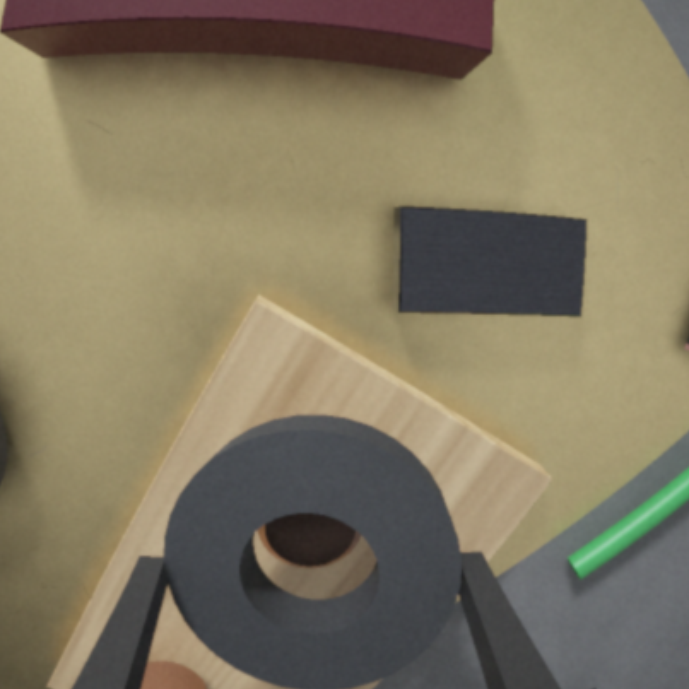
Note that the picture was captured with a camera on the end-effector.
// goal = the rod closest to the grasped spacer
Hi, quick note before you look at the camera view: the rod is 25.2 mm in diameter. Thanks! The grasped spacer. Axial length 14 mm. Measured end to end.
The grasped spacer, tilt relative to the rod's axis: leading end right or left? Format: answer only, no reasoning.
Right

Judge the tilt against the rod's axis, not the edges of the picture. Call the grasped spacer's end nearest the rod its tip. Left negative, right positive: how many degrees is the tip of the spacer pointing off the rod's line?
7°

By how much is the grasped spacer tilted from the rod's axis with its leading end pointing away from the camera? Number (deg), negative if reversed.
8

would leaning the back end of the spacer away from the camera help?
yes
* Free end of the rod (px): (310, 529)
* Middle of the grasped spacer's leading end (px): (315, 546)
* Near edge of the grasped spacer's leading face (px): (312, 414)
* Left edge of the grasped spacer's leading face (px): (186, 541)
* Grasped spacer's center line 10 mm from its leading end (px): (310, 566)
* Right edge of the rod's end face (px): (355, 527)
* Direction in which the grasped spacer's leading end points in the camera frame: [0.12, -0.12, 0.99]
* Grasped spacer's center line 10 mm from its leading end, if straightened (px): (316, 572)
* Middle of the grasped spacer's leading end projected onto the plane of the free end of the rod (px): (315, 531)
